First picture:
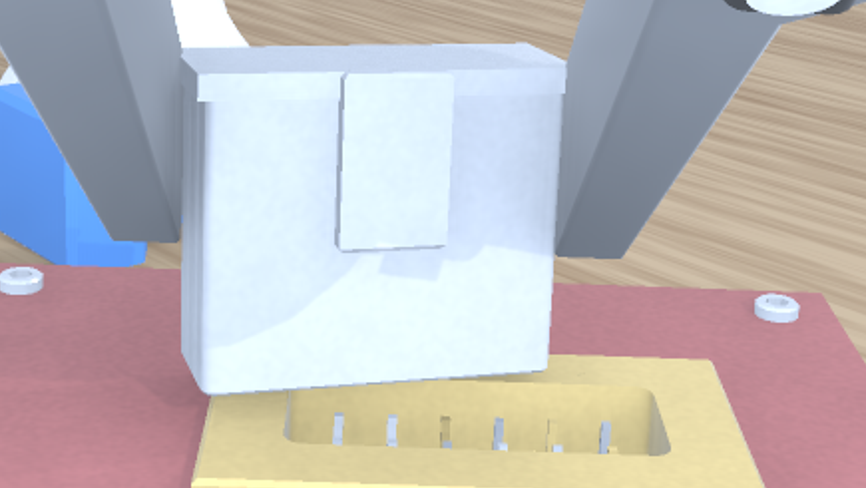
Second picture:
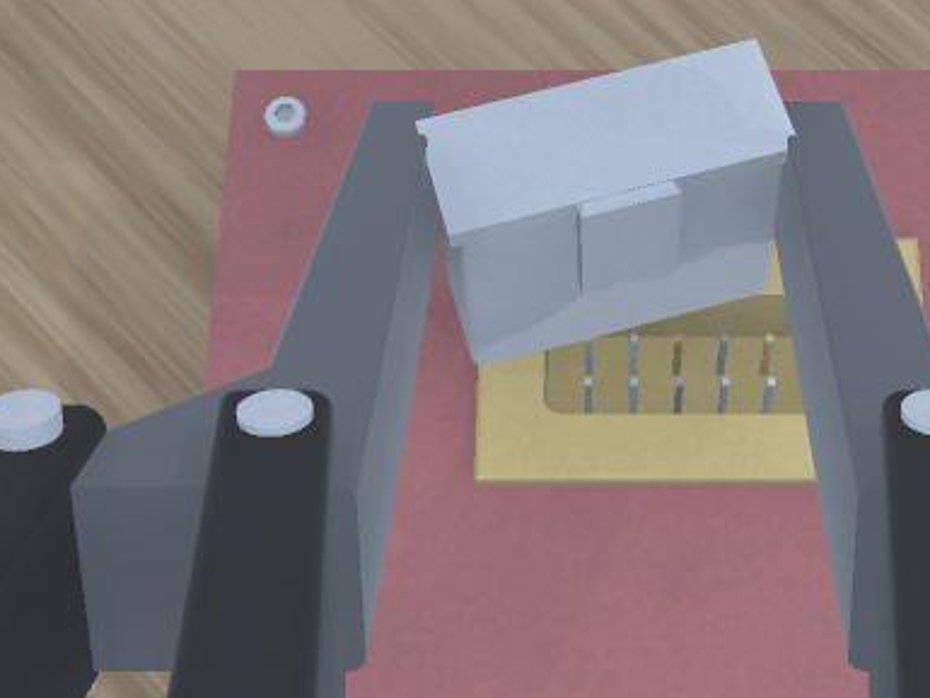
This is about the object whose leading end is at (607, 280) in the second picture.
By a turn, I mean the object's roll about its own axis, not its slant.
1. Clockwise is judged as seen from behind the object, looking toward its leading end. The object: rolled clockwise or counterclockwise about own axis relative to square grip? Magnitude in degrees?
16.5° counterclockwise
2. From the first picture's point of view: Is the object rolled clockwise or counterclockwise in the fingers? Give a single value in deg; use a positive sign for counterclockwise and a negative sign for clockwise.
16.5
